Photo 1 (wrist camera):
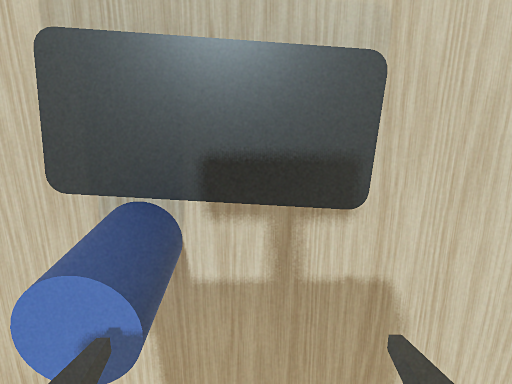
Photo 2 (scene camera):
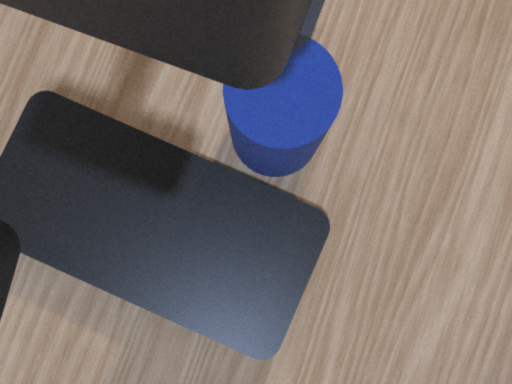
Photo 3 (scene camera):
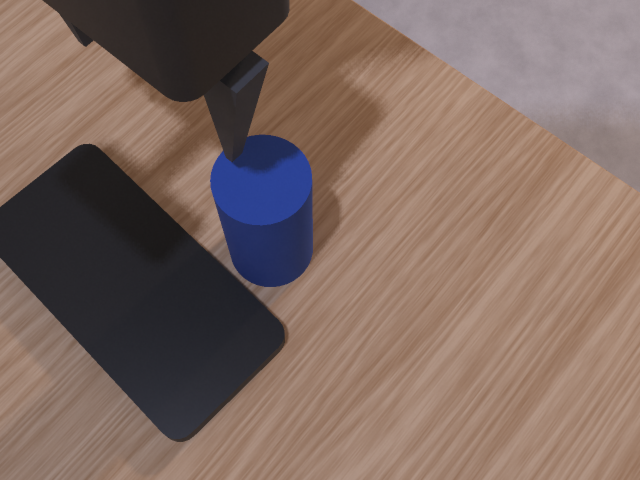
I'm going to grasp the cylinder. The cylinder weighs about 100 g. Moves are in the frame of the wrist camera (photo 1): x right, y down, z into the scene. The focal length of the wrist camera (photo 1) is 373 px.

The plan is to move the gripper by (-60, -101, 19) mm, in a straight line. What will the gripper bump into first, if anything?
The cylinder

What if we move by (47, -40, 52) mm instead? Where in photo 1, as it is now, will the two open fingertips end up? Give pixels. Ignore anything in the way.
(260, 207) and (451, 206)

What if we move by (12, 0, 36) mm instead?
(175, 307) and (386, 305)
